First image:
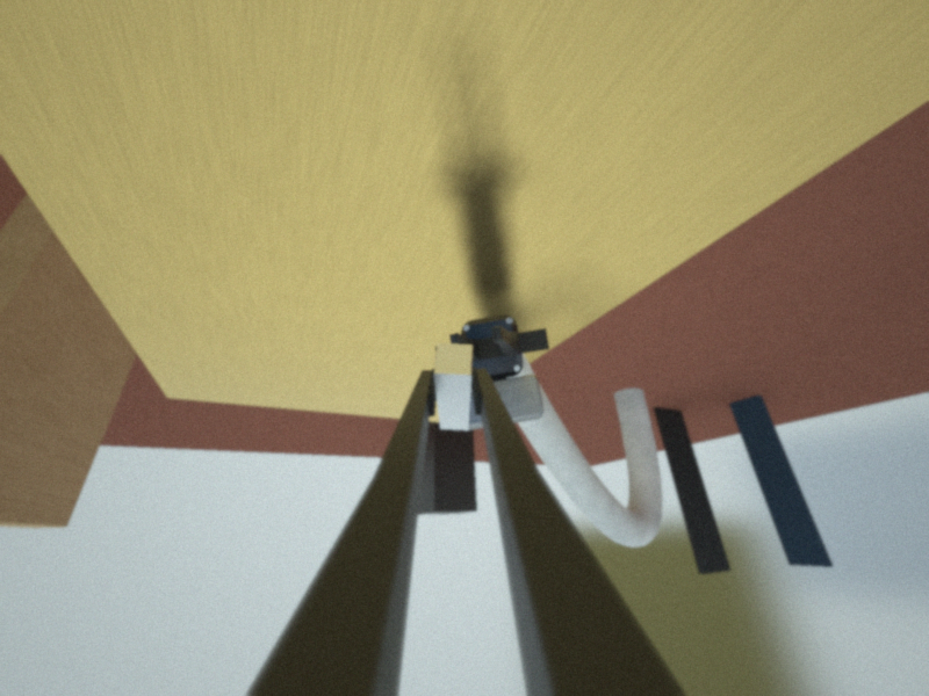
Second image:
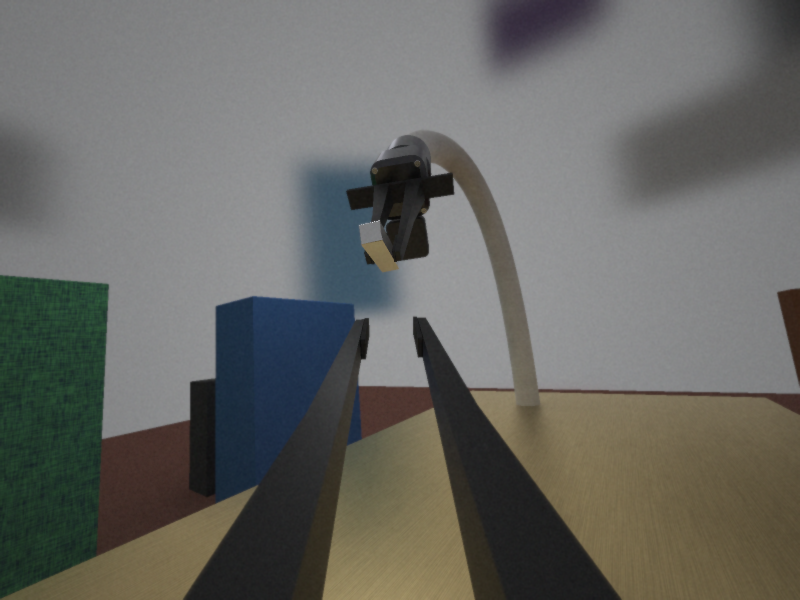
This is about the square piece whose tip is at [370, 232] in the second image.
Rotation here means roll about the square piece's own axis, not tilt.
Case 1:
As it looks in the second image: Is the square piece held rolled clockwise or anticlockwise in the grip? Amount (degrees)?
anticlockwise, 5.1°
